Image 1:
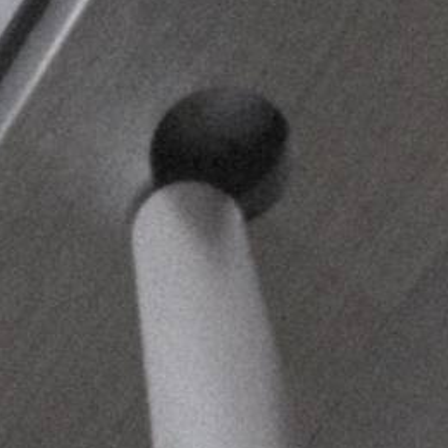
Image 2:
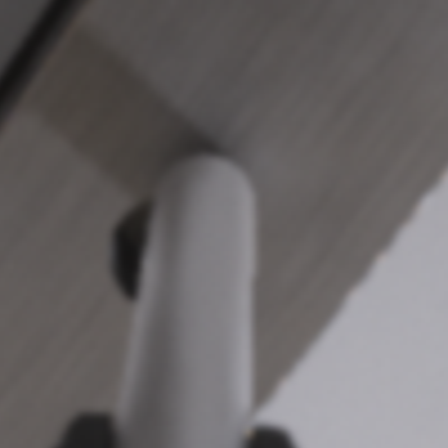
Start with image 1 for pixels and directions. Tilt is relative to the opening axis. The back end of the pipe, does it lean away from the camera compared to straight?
Yes

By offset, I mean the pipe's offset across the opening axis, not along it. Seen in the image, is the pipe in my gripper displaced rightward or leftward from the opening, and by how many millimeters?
Leftward, 4.5 mm

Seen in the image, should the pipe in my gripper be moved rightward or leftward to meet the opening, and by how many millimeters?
Rightward, 4.5 mm

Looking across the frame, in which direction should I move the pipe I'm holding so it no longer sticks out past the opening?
To the right.

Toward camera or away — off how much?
6.0 mm away from the camera.

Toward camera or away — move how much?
6.0 mm toward the camera.
